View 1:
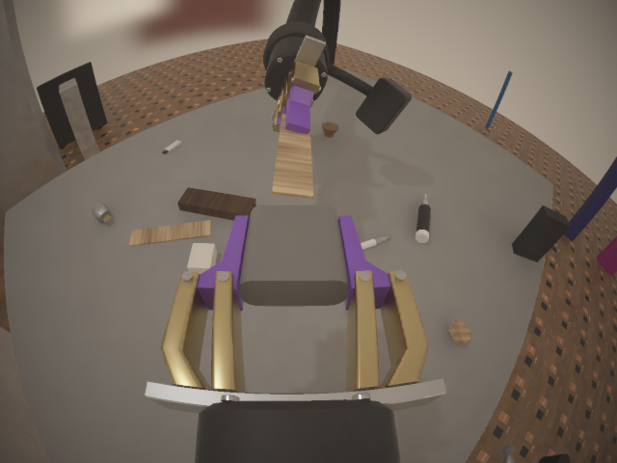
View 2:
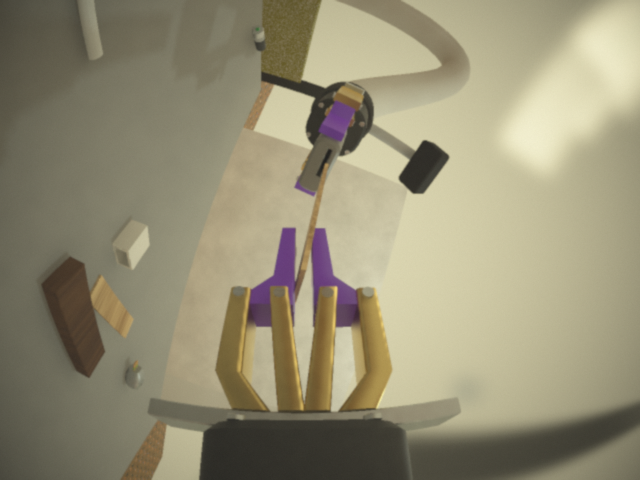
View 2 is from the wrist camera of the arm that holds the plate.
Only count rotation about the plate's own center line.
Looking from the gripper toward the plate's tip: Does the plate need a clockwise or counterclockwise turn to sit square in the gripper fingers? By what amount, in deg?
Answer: counterclockwise, 12 degrees

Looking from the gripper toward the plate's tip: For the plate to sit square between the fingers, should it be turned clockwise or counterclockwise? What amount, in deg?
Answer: counterclockwise, 12 degrees

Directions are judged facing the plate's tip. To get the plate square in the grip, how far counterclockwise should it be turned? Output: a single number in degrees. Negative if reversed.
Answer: -12

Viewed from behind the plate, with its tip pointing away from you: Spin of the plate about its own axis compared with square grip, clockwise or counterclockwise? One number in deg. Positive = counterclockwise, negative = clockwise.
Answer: -12
